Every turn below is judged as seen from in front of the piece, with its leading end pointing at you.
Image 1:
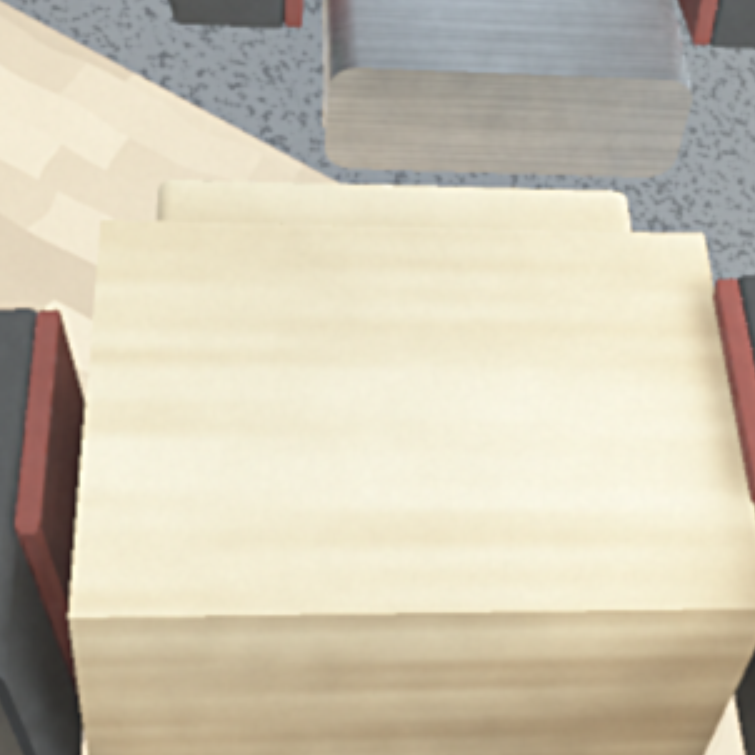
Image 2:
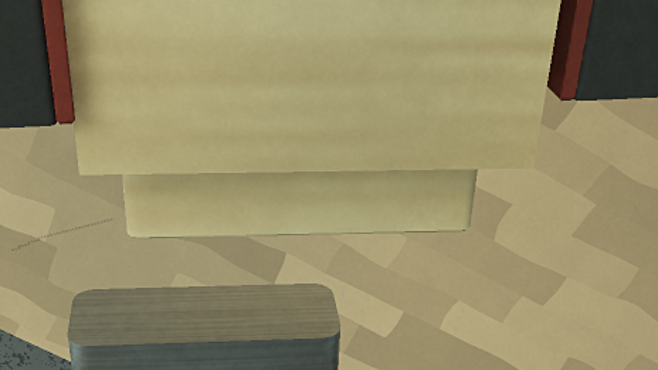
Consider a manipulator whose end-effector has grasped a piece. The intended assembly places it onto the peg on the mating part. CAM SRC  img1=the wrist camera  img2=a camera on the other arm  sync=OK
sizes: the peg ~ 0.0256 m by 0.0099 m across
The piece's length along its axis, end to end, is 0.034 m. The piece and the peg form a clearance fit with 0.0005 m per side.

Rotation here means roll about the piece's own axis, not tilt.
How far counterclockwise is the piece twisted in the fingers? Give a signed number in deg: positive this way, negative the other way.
5.8
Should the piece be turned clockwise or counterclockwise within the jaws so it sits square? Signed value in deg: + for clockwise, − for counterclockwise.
5.8
